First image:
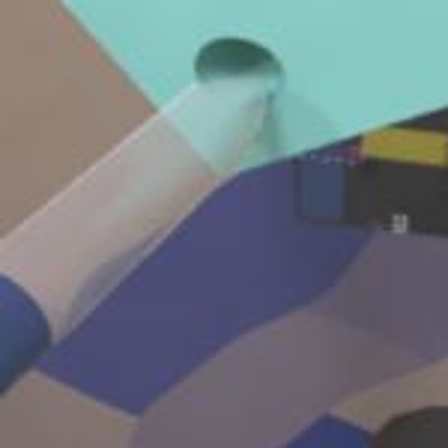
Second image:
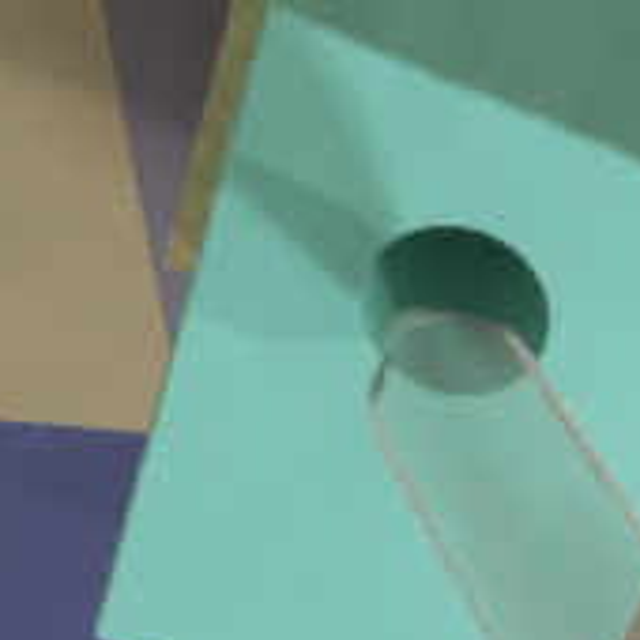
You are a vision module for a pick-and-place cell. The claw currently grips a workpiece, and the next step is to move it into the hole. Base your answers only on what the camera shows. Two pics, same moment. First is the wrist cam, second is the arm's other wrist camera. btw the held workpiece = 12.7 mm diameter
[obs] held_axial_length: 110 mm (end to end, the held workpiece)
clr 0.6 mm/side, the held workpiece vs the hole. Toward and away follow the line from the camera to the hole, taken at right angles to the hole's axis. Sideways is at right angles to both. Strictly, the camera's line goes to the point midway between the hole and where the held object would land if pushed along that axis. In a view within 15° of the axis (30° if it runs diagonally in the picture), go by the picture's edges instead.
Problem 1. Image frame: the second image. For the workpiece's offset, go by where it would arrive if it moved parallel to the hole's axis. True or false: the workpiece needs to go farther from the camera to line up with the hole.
False

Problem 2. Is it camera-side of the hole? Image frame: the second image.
No.

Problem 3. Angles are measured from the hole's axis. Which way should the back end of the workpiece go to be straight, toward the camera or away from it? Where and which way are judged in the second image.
Away from the camera, by 8°.

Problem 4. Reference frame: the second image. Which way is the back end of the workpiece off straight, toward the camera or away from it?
Toward the camera, by 8°.

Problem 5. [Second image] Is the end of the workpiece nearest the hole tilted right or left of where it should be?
left

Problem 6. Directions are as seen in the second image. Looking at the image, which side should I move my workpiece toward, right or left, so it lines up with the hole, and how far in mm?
Right, 3.0 mm

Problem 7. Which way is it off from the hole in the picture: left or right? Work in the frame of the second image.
Left

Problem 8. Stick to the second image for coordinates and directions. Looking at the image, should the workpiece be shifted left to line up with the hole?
No
